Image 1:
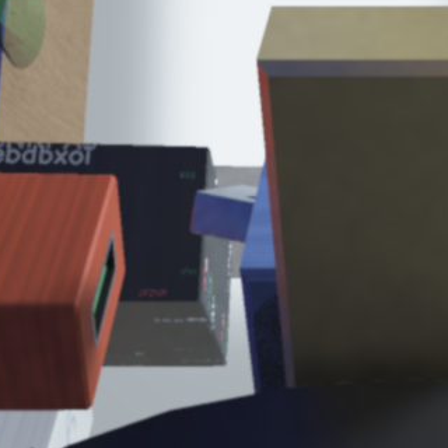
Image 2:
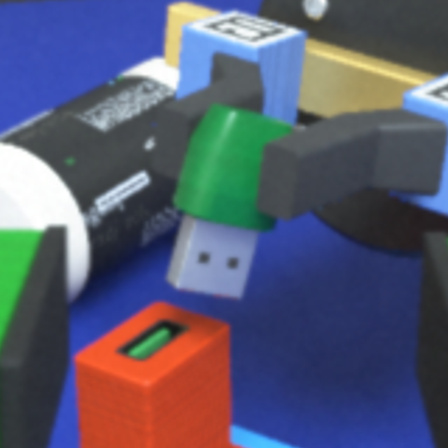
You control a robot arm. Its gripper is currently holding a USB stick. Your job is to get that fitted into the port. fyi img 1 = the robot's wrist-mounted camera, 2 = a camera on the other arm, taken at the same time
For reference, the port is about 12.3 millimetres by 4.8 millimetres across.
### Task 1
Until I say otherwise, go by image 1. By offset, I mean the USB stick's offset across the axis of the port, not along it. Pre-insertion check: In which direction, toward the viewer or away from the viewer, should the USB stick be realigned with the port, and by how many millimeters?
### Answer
Away from the viewer, 6.9 mm
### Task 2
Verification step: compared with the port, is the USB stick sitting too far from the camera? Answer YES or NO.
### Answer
NO
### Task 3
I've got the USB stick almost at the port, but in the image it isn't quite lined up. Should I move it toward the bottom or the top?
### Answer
bottom
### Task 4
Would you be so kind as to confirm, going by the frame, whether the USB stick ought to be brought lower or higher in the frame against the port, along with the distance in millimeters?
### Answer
Lower, 9.2 mm
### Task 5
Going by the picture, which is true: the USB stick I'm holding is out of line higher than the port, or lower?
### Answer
higher
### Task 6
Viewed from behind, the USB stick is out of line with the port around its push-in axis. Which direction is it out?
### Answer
Clockwise
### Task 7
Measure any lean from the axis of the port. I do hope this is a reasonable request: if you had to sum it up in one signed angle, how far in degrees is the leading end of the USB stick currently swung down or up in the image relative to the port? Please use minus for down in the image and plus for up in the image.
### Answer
+10°
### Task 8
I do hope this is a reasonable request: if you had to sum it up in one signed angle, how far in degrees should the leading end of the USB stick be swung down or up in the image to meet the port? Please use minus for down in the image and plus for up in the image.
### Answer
-10°
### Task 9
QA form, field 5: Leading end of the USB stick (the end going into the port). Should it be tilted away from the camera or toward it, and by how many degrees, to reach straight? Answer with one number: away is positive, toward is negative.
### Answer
-20°
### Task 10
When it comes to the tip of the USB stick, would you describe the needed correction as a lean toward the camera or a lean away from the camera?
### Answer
Toward
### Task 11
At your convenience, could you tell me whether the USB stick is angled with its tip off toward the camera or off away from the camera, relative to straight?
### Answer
Away
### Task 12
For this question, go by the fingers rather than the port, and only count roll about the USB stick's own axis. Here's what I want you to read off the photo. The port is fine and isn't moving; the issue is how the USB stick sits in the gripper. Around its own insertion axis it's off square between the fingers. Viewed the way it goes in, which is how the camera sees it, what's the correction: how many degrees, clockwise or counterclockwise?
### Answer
31 degrees counterclockwise
